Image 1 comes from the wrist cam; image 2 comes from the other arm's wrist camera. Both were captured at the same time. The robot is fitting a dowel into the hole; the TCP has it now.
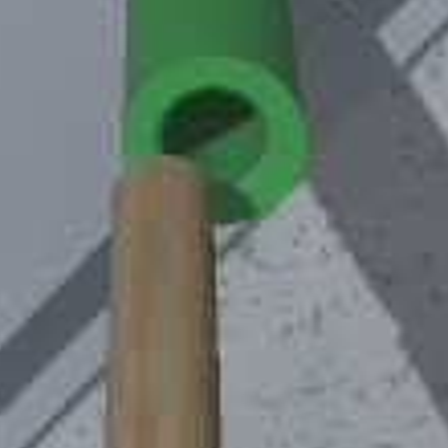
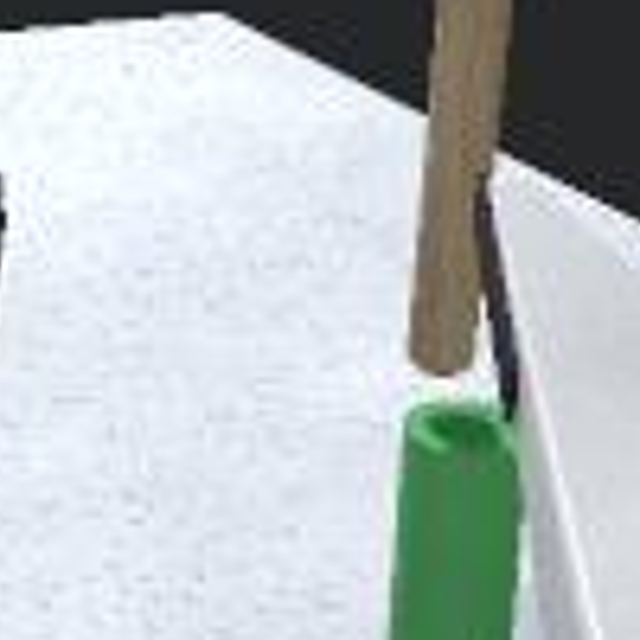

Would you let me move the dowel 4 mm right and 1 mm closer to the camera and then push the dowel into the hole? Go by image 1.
Not yet. Swing the dowel's rear end 3.2 degrees closer to the camera, pivoting on its tip. Then make that move, and guide it straight in.

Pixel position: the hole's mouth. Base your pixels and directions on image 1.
(213, 142)

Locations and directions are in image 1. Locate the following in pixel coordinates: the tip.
(162, 193)

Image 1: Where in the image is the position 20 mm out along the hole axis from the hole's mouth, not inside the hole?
(219, 272)

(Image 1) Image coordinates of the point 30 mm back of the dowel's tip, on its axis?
(162, 440)

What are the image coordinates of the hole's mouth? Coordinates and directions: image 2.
(467, 426)

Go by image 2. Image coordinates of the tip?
(439, 365)

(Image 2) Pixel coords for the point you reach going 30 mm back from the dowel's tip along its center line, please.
(467, 77)

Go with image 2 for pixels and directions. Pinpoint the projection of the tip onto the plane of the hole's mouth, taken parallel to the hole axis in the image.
(434, 430)

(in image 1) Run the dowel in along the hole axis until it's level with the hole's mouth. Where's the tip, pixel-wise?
(163, 150)

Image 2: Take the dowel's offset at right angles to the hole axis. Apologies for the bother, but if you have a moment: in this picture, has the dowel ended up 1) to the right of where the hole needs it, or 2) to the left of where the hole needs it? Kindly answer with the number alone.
2
